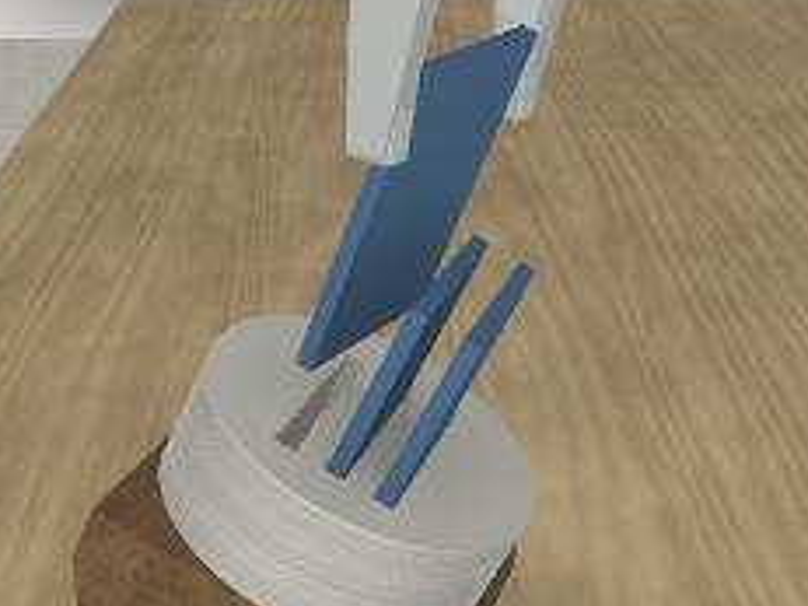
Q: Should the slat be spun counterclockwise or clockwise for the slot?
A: Counterclockwise
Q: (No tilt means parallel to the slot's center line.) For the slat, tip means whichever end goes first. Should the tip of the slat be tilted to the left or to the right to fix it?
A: The tip should be tilted to the left.
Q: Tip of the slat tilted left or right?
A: Right
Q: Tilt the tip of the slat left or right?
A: Left
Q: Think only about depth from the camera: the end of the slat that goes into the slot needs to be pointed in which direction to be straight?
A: Toward the camera
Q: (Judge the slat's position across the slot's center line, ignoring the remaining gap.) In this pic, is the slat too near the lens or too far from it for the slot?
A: Too far
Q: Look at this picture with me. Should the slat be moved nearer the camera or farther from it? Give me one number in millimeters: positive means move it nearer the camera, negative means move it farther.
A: +8.5 mm
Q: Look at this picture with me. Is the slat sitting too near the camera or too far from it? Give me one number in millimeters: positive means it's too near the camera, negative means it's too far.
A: -8.5 mm
